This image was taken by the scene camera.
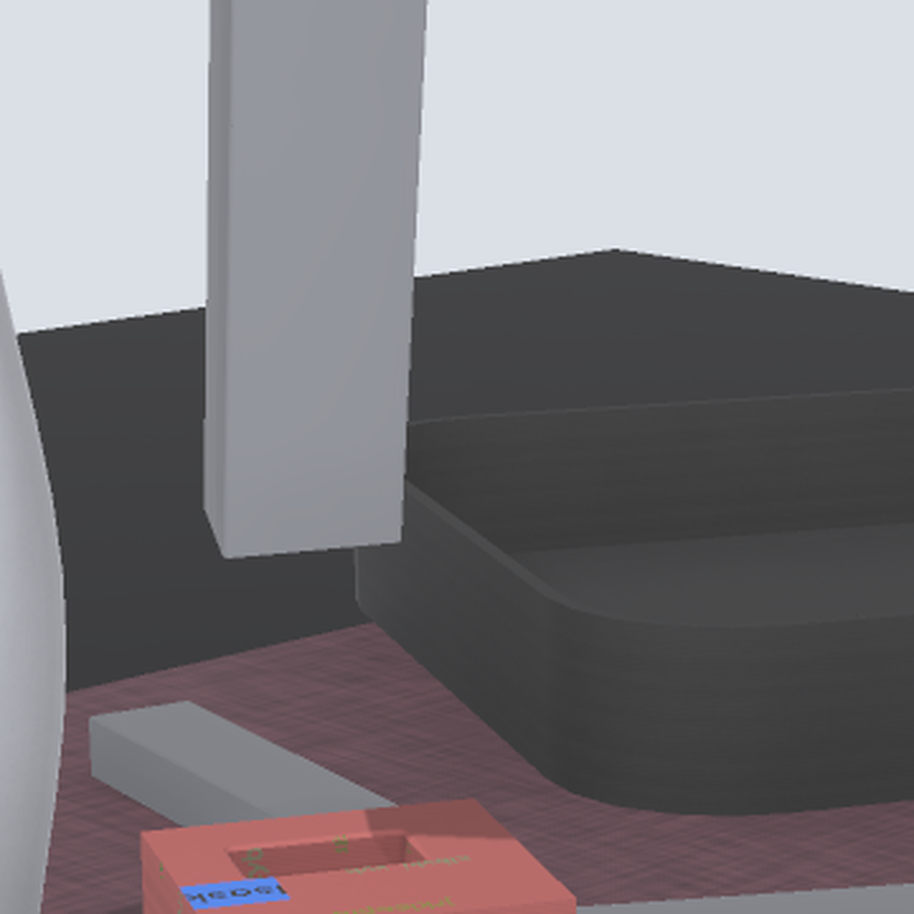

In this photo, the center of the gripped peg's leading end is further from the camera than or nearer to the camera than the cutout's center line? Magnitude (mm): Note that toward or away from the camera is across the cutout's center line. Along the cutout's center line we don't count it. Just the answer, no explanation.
4.7 mm further
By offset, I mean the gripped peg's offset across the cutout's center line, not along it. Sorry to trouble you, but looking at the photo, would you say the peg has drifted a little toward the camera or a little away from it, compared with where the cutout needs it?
away
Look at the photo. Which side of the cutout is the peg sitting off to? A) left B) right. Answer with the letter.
A
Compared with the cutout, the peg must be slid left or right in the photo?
Right
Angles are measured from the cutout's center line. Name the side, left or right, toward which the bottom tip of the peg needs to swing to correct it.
right
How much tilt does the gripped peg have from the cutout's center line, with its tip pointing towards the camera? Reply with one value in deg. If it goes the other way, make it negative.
-20
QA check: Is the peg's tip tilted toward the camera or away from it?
The tip is tilted 20° away from the camera.
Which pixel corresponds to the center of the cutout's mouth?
(327, 853)
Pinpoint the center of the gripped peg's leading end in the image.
(302, 522)
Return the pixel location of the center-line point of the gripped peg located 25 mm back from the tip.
(309, 282)
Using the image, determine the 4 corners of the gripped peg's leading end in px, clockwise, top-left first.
(202, 503), (378, 488), (402, 541), (223, 558)
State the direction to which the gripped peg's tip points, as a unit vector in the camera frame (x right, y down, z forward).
[-0.10, 0.81, 0.58]
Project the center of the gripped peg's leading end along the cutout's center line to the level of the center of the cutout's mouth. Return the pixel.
(311, 838)
